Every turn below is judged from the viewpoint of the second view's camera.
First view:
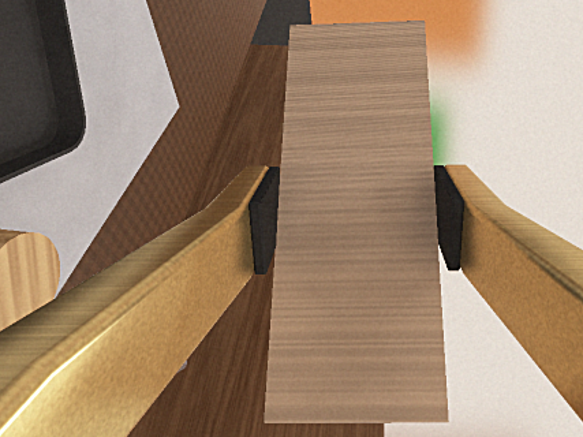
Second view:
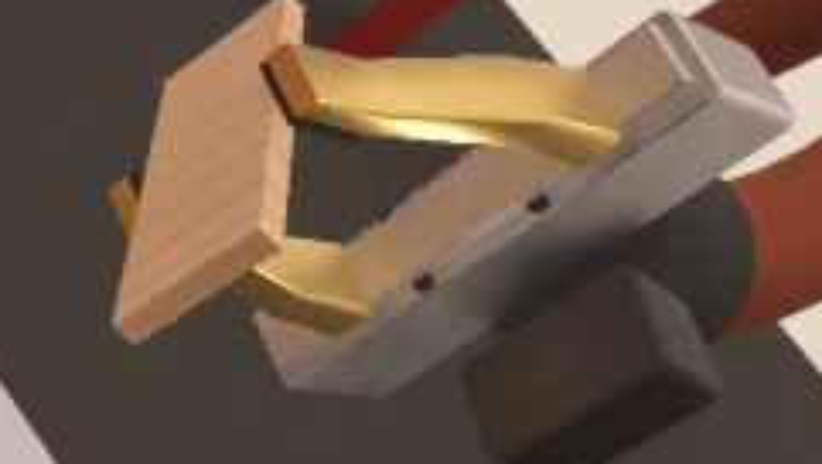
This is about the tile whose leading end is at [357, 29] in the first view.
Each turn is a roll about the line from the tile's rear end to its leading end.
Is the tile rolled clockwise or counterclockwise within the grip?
Clockwise
